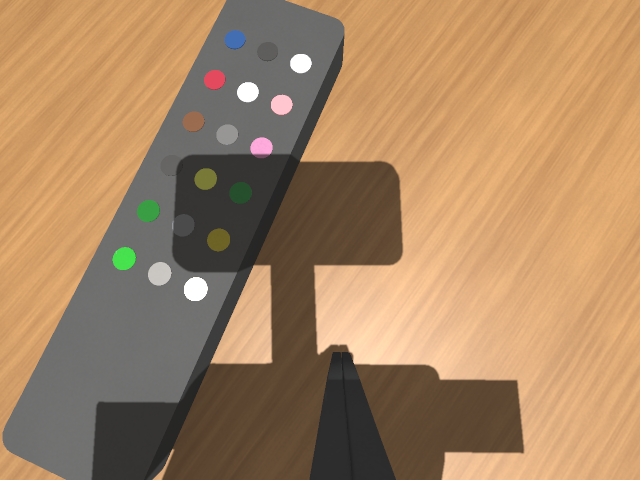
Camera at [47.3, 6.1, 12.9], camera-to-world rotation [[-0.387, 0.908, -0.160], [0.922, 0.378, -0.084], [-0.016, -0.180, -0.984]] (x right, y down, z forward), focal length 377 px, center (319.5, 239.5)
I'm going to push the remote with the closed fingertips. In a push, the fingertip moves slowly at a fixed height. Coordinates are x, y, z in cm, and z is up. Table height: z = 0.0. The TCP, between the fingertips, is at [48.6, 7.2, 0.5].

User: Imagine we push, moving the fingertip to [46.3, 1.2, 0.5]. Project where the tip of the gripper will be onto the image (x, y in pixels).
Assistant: [205, 224]

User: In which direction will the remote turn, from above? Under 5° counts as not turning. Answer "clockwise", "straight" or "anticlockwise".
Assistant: straight
